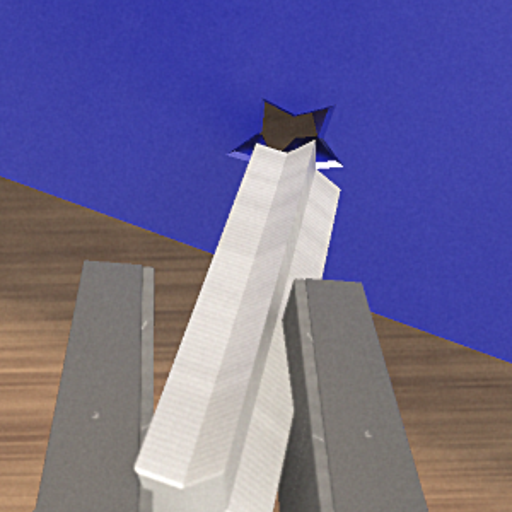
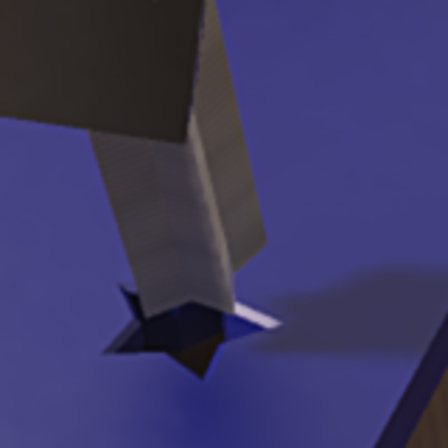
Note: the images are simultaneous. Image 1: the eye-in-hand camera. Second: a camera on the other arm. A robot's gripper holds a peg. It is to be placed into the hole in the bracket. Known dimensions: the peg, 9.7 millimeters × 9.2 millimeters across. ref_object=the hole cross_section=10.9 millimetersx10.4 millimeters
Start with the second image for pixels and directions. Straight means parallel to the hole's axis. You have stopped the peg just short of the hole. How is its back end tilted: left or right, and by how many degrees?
Left, 7°
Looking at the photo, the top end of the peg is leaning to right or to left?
left
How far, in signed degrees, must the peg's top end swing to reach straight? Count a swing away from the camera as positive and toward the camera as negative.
+15°
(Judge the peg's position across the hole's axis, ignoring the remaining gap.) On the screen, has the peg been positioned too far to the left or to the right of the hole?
It has been positioned too far to the right.
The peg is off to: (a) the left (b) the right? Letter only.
b
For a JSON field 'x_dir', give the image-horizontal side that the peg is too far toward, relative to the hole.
right
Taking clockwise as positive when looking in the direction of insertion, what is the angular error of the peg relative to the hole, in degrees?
-19°
